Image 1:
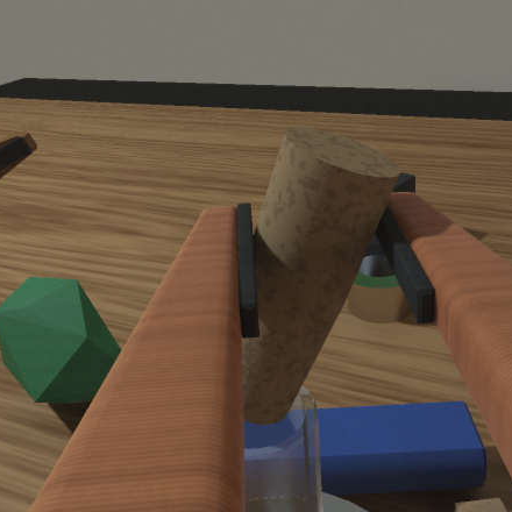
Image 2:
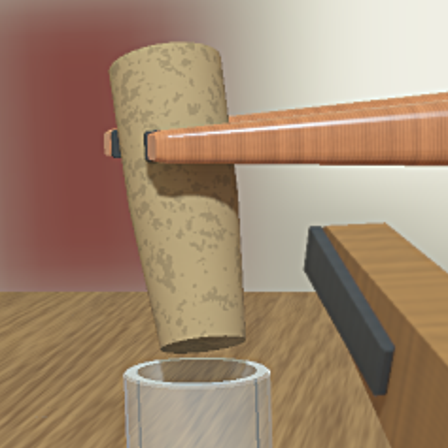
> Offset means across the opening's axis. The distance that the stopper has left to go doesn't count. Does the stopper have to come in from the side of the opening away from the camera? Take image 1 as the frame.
No
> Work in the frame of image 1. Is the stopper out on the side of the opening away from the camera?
No
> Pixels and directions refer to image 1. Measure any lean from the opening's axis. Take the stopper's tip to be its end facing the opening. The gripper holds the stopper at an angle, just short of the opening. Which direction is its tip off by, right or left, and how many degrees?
Left, 21 degrees
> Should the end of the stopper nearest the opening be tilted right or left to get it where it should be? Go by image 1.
right
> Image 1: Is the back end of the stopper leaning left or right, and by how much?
Right, 21°
